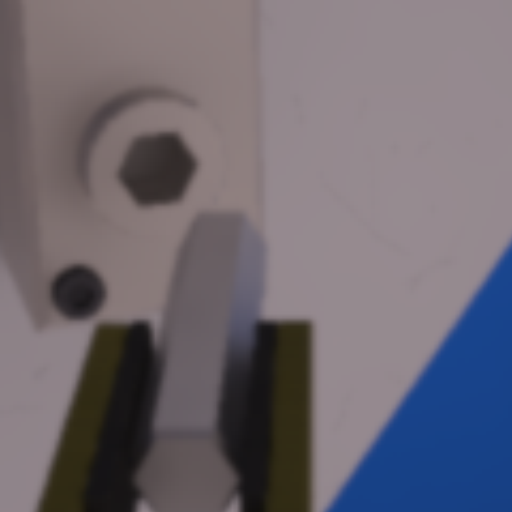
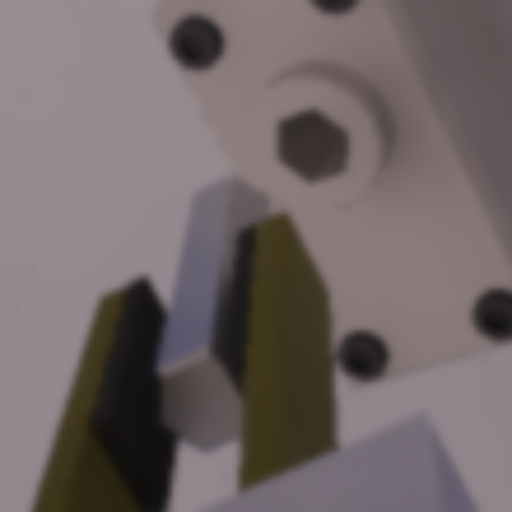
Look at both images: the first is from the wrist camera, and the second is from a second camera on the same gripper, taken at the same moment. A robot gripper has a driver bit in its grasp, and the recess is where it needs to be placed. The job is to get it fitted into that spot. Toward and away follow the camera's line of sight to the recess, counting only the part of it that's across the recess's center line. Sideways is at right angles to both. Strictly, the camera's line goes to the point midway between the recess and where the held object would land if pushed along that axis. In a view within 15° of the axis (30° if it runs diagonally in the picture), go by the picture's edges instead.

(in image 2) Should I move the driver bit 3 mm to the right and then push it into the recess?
No. Swing the driver bit's rear end 9.1° to the left and 17.8° further from the camera, pivoting on its tip. Then make that move, and guide it straight in.
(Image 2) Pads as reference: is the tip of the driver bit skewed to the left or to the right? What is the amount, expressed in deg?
0.0°
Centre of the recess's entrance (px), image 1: (158, 169)
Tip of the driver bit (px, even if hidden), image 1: (223, 245)
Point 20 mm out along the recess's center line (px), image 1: (203, 222)
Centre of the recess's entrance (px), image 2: (312, 146)
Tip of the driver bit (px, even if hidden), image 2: (231, 214)
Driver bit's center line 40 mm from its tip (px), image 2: (212, 359)
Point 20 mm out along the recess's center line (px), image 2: (258, 221)
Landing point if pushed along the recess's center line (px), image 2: (292, 134)
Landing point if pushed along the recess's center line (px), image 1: (171, 186)
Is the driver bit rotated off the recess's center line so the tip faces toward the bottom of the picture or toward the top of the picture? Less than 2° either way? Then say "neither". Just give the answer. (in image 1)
neither
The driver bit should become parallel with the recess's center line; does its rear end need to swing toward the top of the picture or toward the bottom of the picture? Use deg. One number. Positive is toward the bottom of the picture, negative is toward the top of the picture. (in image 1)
-0.7
